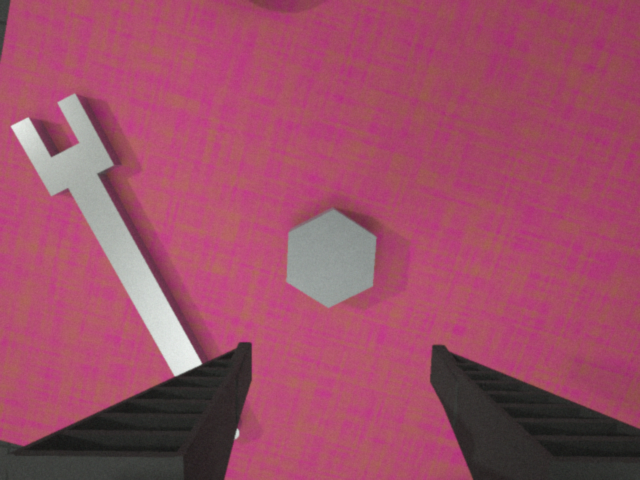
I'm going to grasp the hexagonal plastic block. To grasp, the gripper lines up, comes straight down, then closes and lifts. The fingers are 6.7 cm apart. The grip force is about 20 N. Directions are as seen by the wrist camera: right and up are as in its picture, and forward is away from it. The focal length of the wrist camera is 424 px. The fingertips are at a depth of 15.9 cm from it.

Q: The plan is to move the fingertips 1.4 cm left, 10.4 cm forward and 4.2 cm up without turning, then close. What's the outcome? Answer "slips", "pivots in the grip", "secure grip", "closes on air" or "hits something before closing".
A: hits something before closing

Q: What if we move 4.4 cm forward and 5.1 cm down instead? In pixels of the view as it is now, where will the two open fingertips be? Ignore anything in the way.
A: (266, 442) and (406, 443)

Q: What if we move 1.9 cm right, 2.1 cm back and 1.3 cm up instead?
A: (300, 339) and (506, 342)
